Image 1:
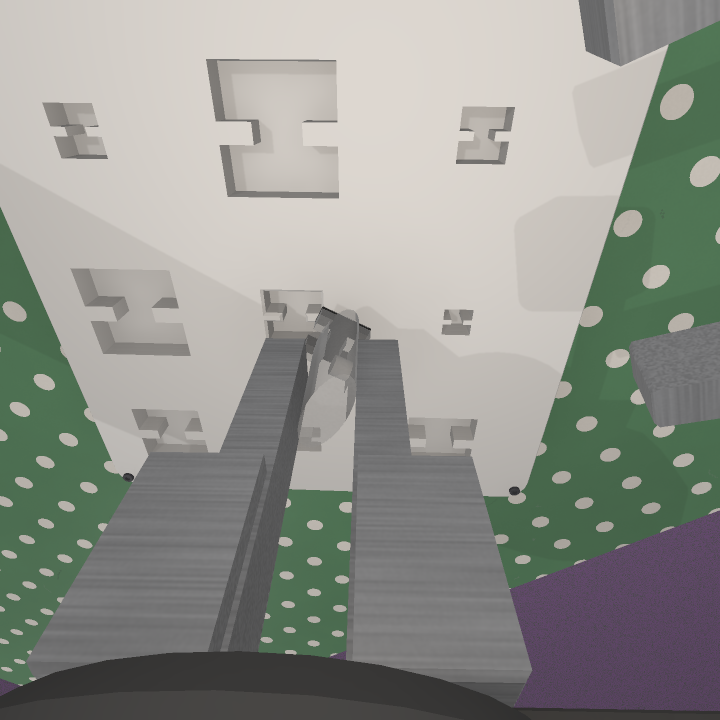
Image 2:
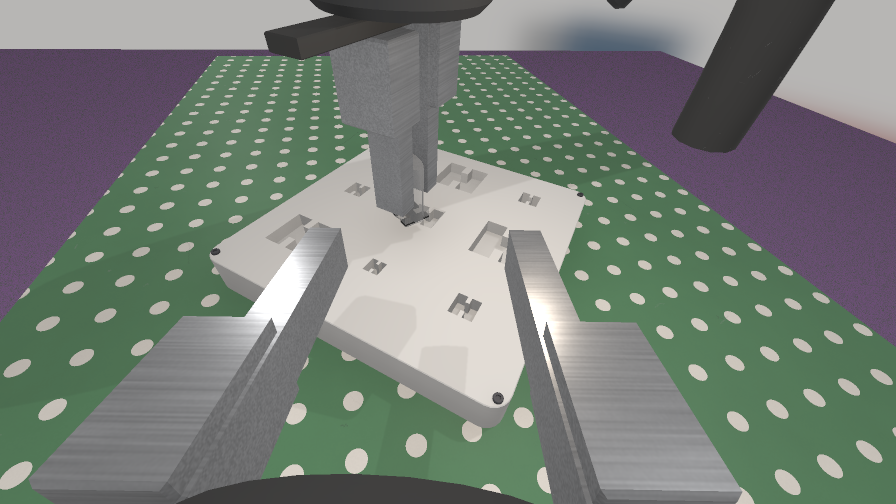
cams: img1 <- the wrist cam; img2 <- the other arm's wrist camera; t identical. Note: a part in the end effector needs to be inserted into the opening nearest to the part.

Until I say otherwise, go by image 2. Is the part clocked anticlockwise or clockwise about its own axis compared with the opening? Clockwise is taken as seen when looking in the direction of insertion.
clockwise

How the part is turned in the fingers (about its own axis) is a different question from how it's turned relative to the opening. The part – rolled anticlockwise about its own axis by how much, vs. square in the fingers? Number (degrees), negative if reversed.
-27

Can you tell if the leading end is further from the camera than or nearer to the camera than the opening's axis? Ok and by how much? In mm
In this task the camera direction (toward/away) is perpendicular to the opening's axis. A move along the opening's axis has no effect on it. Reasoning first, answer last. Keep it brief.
Image 2: leading end at [410, 221], opening at [425, 214]
Image 1: leading end at [336, 330], opening at [293, 318]
Let g be the gap along the axis, d the offset away from image 2's camera, and s the offset to the right in image 2
s ≈ -10.3 mm
In image 2 it looks -4.8 mm out along the axis: 0.79 g + 0.61 d + 0.02 s = -4.8
In image 1 it looks 15.8 mm across the axis (right is positive): -0.59 d - 0.8 s = 15.8
Solving: g = 4.1 mm, d = -12.8 mm
Answer: nearer, 12.8 mm
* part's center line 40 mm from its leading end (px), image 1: [328, 396]
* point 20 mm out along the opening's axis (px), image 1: [283, 346]
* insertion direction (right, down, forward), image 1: [0.04, -0.55, 0.83]
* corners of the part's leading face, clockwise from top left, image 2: [402, 220], [412, 216], [418, 222], [408, 226]
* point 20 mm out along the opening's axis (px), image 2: [425, 191]
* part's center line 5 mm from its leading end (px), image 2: [410, 215]
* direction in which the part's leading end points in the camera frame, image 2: [-0.05, 0.70, 0.71]
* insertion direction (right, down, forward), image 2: [-0.06, 0.72, 0.69]
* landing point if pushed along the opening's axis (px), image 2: [410, 225]
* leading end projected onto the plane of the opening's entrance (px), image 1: [337, 325]

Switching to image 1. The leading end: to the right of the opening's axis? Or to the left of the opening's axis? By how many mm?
right, 16.1 mm
